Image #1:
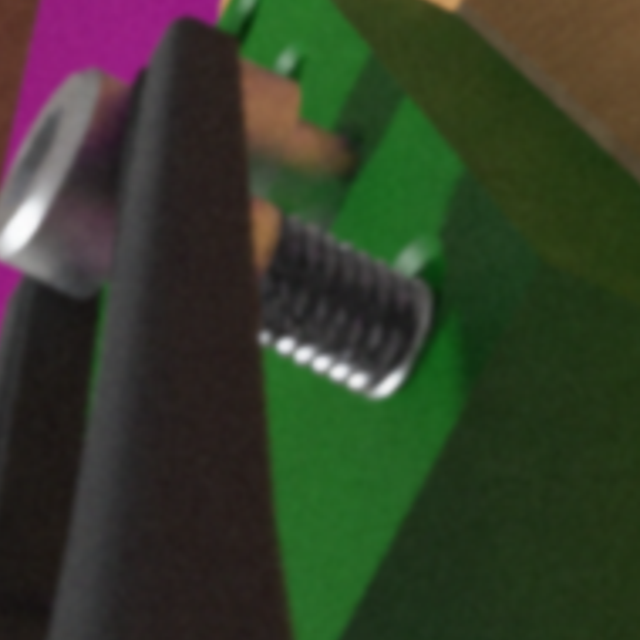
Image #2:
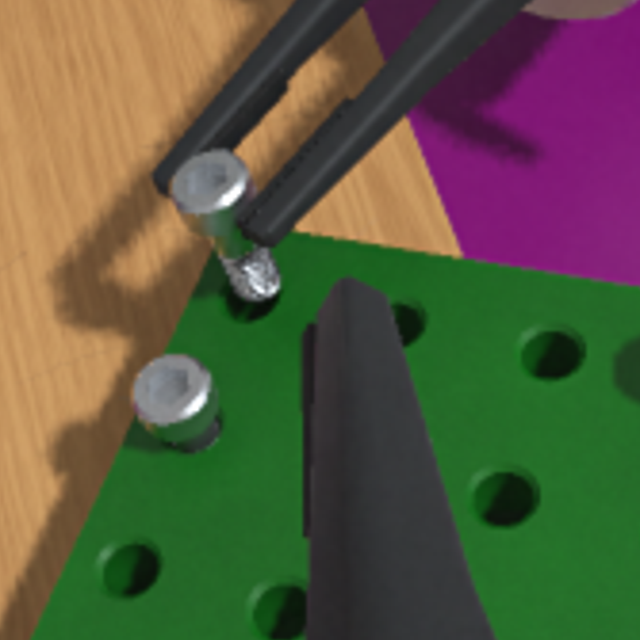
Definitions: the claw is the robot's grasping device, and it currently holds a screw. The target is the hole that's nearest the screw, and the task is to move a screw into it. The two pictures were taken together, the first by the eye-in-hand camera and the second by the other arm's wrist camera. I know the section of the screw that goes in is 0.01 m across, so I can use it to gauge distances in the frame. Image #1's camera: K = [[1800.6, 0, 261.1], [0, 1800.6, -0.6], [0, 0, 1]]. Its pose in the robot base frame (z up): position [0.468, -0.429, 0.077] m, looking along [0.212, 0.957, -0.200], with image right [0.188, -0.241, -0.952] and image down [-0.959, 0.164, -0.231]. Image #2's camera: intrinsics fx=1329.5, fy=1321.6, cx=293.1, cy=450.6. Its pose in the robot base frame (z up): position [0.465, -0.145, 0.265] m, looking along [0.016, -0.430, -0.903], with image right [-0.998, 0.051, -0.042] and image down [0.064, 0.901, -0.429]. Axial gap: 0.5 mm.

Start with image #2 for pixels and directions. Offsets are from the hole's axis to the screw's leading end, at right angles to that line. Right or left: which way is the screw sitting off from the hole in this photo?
right
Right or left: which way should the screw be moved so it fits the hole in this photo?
left
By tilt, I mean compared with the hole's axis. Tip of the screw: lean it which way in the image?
Left
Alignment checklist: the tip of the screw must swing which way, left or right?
left
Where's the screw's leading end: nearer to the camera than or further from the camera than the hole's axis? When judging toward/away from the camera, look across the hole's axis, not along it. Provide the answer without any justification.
further
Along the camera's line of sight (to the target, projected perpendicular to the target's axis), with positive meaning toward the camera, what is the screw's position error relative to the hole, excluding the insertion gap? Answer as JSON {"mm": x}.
{"mm": -1.9}
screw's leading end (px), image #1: [399, 341]
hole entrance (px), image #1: [401, 314]
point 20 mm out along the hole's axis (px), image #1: [175, 218]
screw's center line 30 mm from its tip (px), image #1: [60, 168]
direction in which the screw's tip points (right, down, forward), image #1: [0.85, 0.47, 0.25]
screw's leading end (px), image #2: [259, 282]
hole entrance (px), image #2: [249, 296]
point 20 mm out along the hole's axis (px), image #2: [223, 236]
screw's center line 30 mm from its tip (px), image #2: [210, 186]
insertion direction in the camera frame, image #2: [0.22, 0.48, 0.85]
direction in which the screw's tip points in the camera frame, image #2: [0.28, 0.50, 0.82]
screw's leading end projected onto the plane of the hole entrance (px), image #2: [259, 283]
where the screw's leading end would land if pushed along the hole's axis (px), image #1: [405, 343]
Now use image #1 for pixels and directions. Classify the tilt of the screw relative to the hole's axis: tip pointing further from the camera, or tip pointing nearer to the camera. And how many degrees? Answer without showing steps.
further, 1.8°
